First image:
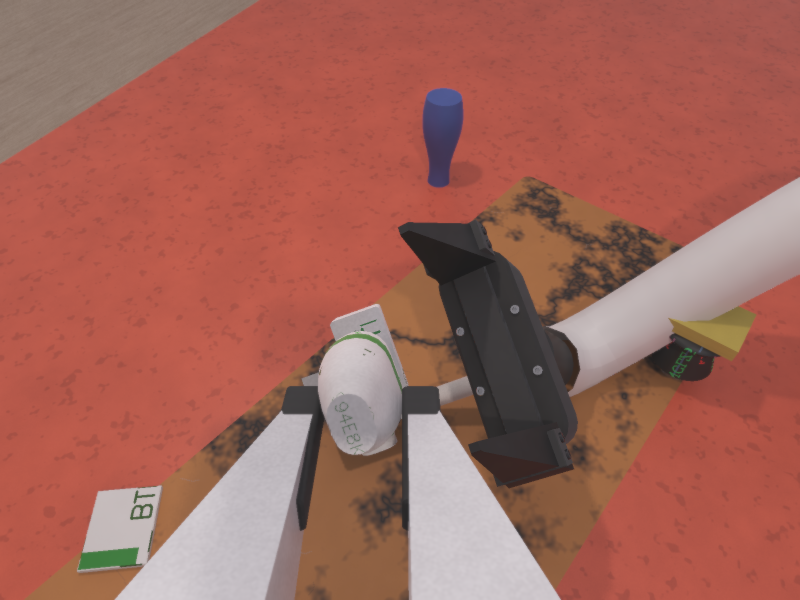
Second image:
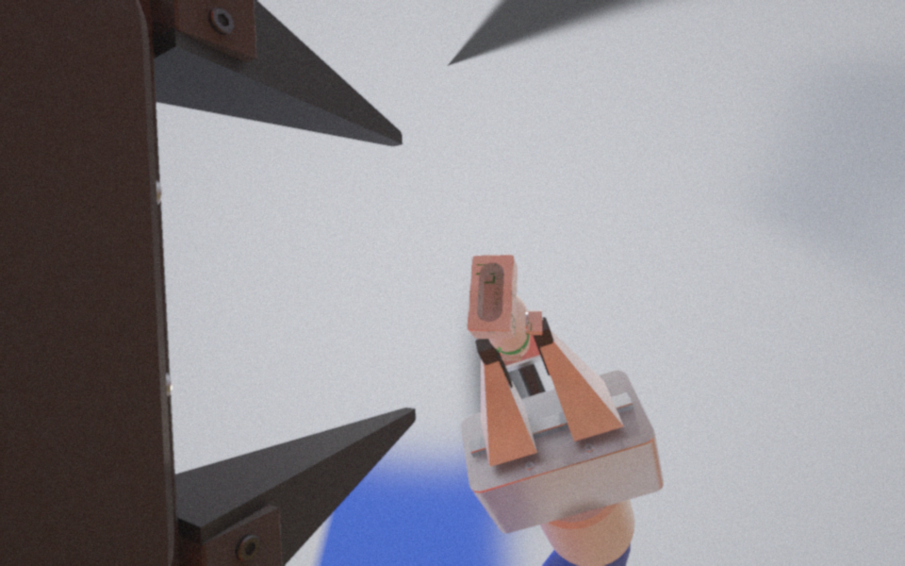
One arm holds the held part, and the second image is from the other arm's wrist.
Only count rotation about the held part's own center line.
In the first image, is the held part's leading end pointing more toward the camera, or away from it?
away
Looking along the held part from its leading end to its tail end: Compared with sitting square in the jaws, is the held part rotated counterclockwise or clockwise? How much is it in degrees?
clockwise, 20°
